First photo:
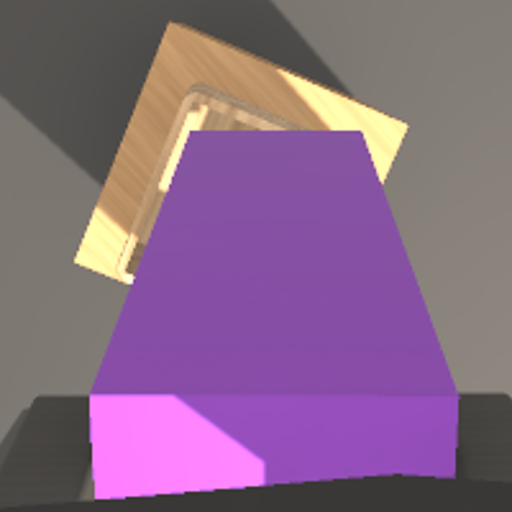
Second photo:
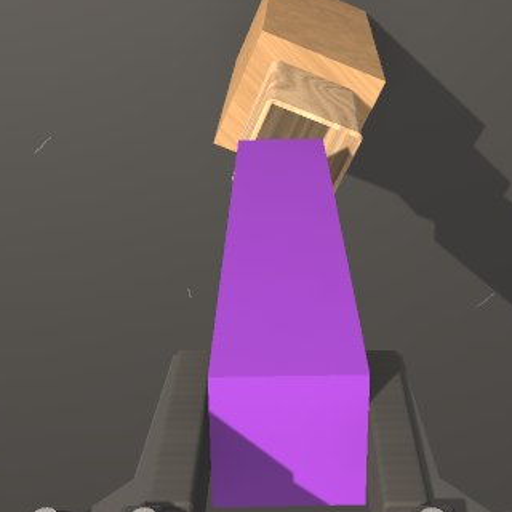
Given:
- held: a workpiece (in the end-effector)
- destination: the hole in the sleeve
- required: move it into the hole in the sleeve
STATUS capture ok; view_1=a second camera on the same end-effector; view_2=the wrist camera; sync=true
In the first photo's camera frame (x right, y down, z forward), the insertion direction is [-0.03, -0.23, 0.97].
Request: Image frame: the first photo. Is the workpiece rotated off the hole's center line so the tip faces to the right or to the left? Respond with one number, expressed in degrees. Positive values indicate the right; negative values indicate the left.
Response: 3

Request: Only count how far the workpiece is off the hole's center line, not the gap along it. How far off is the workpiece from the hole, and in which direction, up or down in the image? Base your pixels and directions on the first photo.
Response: 3.0 mm up

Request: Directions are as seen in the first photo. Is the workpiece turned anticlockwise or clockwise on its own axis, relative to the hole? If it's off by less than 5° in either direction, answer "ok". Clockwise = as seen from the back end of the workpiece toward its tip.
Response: Anticlockwise

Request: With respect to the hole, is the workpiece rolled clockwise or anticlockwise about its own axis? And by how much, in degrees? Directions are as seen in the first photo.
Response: Anticlockwise, 23°

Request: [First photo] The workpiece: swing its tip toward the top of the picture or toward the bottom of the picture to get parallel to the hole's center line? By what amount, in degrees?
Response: Down, 5°

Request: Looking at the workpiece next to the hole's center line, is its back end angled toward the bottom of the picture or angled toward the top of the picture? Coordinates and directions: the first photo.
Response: Down
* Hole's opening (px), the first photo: (243, 223)
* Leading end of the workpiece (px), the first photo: (275, 214)
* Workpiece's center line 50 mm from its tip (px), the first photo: (275, 298)
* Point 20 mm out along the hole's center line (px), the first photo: (246, 241)
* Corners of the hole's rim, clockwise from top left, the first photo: (193, 101), (364, 174), (291, 340), (124, 272)
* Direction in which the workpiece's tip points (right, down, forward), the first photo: [0.02, -0.32, 0.95]
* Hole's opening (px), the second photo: (296, 159)
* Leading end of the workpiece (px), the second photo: (280, 178)
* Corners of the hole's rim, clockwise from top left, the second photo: (271, 103), (358, 138), (320, 212), (236, 180)
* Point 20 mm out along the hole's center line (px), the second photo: (295, 186)
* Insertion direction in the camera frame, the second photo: [0.02, -0.36, 0.93]
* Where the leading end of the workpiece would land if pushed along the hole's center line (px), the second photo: (281, 166)
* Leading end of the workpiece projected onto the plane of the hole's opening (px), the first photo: (273, 207)
